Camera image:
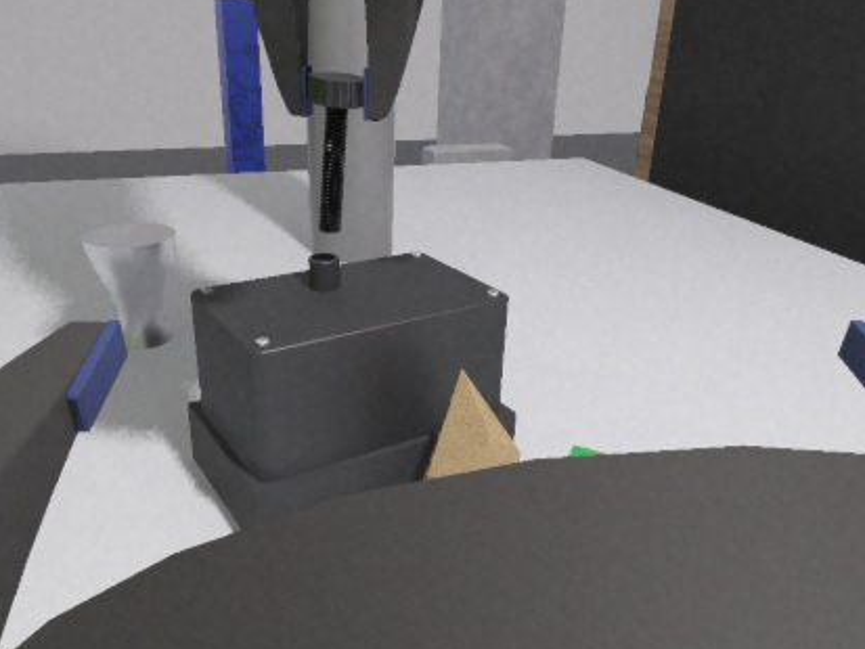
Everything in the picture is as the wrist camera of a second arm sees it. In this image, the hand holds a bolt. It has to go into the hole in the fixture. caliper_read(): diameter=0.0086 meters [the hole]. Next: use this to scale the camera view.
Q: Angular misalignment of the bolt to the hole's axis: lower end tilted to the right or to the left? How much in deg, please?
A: 4.2° left
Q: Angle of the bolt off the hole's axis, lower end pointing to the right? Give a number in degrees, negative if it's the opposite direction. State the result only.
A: -4.2
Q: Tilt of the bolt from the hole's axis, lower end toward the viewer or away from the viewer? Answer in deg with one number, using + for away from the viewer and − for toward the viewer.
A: 2.8
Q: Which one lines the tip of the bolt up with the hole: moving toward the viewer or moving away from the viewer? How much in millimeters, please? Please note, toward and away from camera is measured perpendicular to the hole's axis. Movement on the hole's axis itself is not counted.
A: Hard to tell from this view: somewhere between 2 mm toward and 8 mm away. A closer look or another angle would help.
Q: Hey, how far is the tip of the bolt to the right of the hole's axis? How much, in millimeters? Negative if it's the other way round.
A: 2
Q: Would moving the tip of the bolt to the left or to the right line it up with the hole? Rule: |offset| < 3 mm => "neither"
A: neither
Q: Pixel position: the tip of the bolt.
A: [329, 230]
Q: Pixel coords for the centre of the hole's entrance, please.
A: [323, 257]
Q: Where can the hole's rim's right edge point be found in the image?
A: [336, 257]
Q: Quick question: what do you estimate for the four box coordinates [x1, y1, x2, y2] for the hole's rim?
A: [311, 253, 336, 261]
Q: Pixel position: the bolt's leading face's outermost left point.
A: [318, 229]
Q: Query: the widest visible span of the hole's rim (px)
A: 24
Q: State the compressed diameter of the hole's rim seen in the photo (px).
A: 7
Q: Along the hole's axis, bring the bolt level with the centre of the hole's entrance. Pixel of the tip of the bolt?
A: [330, 259]
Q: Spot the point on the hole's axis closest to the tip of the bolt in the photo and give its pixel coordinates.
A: [323, 228]
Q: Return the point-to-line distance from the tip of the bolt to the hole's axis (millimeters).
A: 3
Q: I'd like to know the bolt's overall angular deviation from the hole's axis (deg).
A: 5.1
